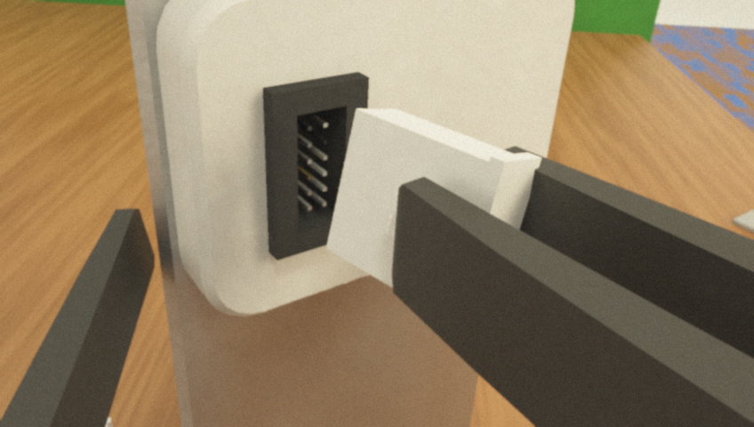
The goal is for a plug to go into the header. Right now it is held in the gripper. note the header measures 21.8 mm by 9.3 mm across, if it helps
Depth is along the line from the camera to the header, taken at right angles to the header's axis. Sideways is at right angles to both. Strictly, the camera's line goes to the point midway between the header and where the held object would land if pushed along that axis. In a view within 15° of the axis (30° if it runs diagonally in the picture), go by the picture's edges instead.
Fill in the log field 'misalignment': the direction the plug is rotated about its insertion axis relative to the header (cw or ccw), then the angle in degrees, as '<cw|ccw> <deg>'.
cw 14.2

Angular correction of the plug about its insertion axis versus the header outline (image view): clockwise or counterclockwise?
counterclockwise

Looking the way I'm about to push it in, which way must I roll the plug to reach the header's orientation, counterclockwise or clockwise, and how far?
Counterclockwise, 14.2°.

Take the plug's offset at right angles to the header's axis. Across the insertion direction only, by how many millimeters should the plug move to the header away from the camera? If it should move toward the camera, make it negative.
+6 mm

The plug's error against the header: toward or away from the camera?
Toward

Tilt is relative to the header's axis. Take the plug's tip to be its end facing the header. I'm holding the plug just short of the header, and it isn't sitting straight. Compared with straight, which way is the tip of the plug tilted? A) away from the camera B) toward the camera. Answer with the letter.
B

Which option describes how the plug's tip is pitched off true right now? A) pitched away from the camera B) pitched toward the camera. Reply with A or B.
B

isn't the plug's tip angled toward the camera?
yes

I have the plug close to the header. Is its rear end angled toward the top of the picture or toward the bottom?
Top

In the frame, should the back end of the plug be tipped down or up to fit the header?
down

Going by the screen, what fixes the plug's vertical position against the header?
Bring it lower

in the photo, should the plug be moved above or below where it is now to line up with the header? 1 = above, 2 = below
2

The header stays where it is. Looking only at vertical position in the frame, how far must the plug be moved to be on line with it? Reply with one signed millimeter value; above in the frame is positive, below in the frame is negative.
-3 mm

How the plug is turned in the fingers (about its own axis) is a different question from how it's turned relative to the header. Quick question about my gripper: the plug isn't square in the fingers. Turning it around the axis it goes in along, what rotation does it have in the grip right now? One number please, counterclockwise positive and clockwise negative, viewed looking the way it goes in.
-14.3°

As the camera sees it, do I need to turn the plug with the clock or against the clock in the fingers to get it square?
against

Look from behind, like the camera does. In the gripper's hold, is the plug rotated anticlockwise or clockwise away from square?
It's rotated clockwise by 14.3 degrees.
